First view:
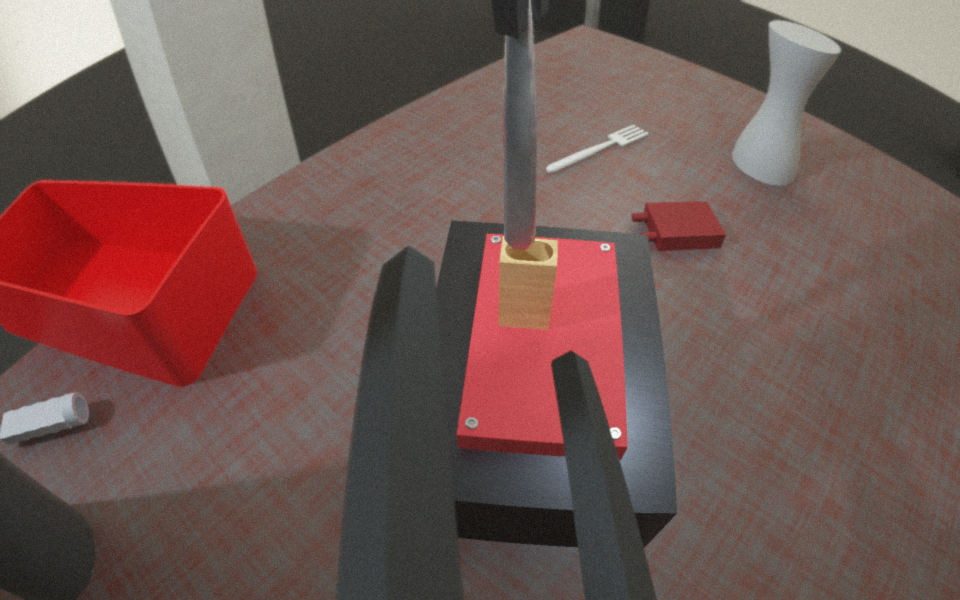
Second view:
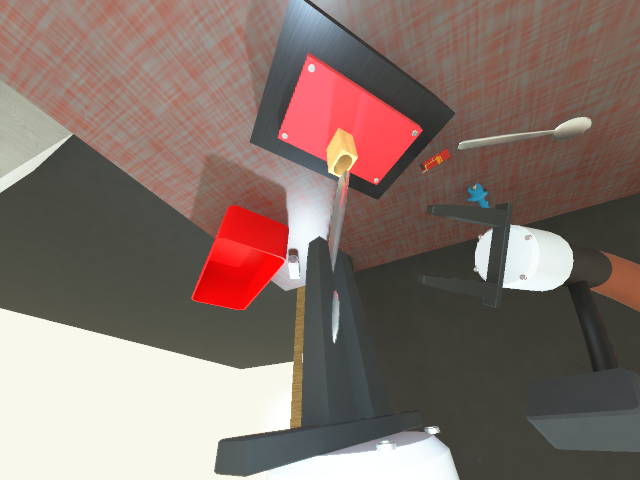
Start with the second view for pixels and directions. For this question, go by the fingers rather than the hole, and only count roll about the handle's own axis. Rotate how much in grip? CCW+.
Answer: -18°
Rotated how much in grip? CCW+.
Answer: +18°
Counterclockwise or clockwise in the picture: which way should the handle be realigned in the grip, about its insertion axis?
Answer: clockwise
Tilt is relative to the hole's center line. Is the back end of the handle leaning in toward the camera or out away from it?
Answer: toward
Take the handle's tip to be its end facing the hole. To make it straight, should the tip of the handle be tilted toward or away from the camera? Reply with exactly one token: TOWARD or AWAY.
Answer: TOWARD
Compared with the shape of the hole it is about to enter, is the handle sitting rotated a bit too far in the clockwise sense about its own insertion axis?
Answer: Yes
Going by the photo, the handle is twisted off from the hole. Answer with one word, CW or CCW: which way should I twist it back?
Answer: CCW
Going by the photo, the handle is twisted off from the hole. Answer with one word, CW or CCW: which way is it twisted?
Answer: CW
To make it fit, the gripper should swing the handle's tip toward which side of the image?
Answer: Left
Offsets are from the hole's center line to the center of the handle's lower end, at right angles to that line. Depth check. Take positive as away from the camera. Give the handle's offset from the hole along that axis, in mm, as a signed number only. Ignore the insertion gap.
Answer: +6
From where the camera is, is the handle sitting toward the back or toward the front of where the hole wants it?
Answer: back
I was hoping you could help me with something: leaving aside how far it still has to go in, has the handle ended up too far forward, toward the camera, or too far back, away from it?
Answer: back
